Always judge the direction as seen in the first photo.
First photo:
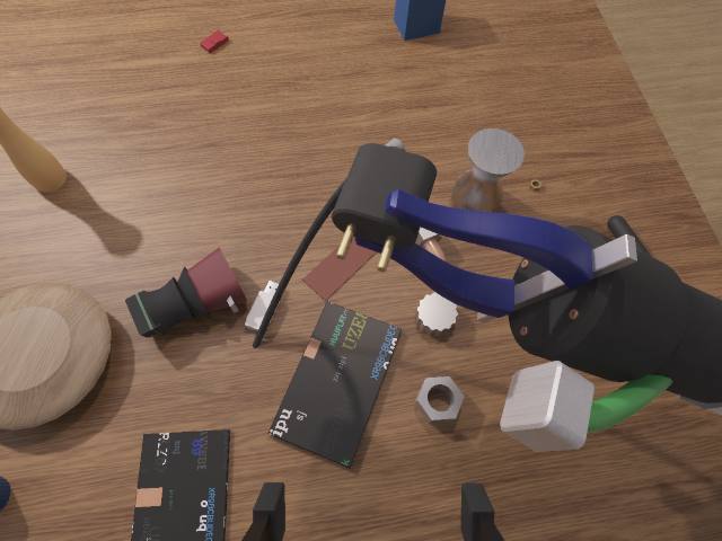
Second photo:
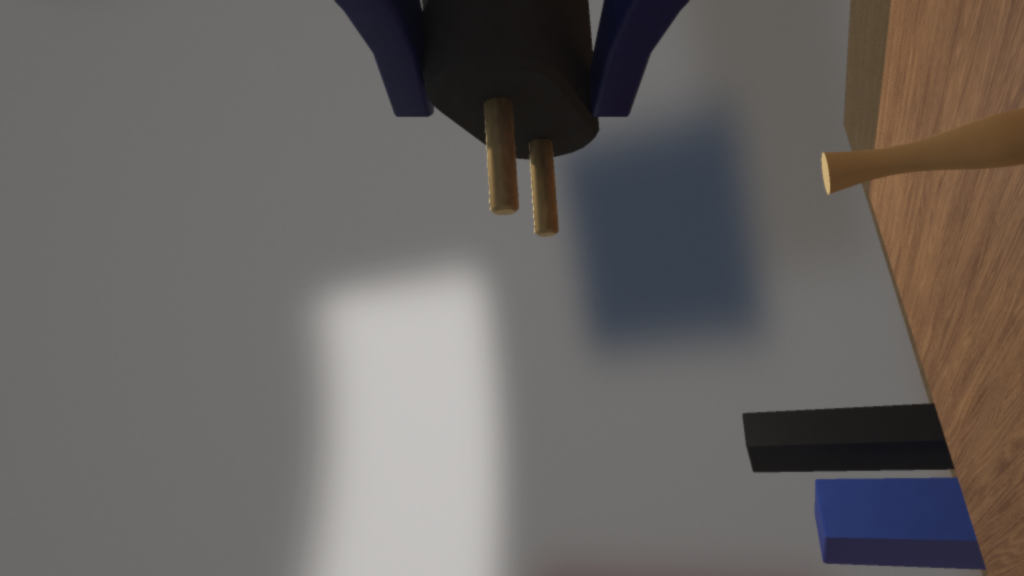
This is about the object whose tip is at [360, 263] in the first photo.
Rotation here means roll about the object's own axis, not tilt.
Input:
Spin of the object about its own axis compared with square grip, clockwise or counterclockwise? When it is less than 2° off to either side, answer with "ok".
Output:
Counterclockwise
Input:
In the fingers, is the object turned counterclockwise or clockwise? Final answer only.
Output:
Counterclockwise
